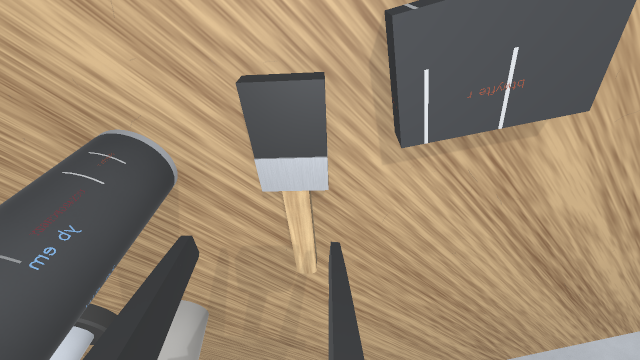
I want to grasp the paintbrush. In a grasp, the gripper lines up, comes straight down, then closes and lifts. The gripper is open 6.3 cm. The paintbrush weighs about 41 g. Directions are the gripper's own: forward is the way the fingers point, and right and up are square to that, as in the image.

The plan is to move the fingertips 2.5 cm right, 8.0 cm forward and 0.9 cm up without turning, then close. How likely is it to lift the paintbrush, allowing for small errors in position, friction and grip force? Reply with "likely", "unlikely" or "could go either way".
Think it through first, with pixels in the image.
Open fingertips: [275, 141] and [366, 146]
Their height above the table: -1.4 cm
Way in: a finger hits the paintbrush at [269, 172].
Answer: unlikely

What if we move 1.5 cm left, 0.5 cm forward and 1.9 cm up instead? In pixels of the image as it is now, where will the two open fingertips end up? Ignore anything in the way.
[153, 205] and [297, 212]

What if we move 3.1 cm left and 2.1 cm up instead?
[107, 210] and [258, 216]

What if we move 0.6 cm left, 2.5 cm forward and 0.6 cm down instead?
[205, 212] and [317, 217]

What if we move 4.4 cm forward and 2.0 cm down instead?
[230, 208] and [327, 212]
